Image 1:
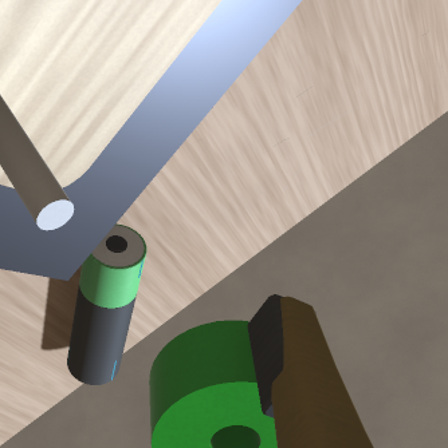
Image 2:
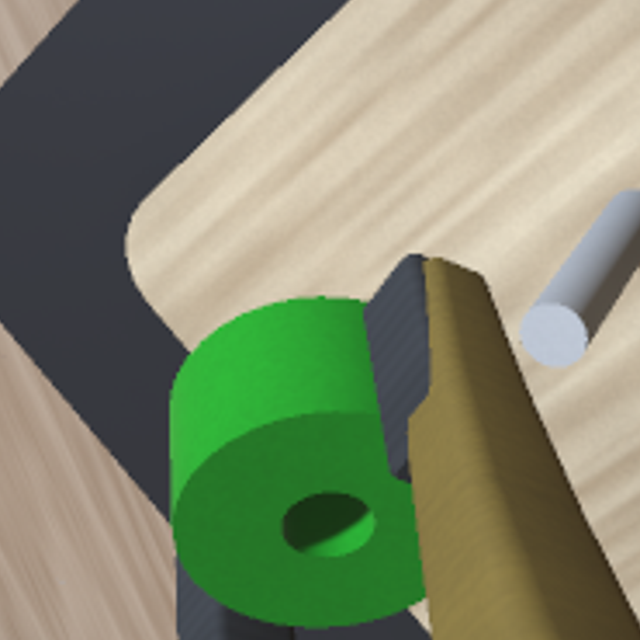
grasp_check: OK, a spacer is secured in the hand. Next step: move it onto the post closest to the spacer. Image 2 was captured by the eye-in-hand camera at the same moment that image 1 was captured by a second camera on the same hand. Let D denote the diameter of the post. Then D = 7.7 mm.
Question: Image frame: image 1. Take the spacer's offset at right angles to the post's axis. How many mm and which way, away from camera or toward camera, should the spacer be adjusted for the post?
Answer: 10.9 mm toward the camera.
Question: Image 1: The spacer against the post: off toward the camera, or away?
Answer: away
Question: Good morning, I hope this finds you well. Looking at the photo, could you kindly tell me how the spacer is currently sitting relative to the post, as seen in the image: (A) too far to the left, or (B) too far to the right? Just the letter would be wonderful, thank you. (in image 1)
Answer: B
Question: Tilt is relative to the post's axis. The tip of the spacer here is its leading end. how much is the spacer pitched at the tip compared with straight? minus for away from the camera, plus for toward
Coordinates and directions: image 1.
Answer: -26°
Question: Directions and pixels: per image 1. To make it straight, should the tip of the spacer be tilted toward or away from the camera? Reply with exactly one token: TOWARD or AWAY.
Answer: TOWARD
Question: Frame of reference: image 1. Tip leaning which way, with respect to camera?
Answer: Away from the camera.
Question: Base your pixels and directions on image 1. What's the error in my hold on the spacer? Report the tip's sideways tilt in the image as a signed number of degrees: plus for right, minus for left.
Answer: 19°
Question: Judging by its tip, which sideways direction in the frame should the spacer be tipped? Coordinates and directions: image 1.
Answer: Left
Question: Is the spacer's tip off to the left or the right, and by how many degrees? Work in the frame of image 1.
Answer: The right, 19°
